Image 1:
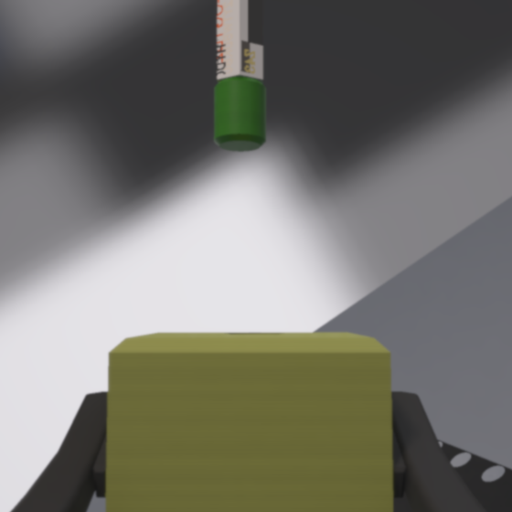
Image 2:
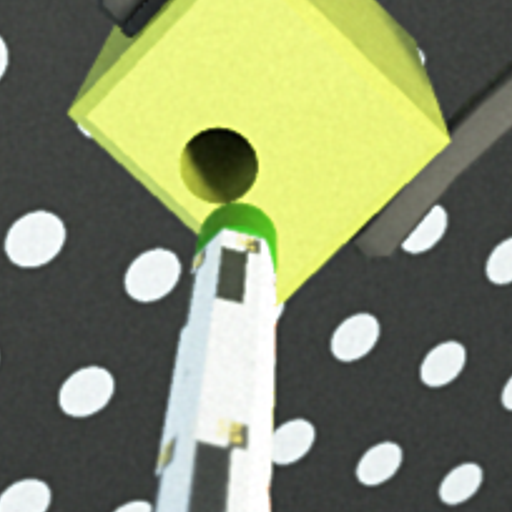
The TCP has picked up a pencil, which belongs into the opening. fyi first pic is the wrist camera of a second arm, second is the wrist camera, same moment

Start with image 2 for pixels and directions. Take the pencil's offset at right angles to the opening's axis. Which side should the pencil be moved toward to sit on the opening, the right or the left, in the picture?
left
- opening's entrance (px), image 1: (254, 333)
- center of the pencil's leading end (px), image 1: (240, 146)
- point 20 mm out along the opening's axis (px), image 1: (254, 226)
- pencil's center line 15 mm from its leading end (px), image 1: (240, 67)
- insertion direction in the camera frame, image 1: [0.00, 1.00, -0.07]
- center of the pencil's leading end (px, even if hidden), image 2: (238, 238)
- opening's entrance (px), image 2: (218, 166)
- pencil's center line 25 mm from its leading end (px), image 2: (231, 305)
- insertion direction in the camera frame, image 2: [0.04, -0.34, 0.94]
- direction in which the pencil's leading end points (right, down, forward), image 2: [0.04, -0.34, 0.94]
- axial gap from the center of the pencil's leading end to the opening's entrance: 34.6 mm
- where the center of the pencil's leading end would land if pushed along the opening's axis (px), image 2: (245, 166)
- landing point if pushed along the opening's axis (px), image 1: (239, 333)
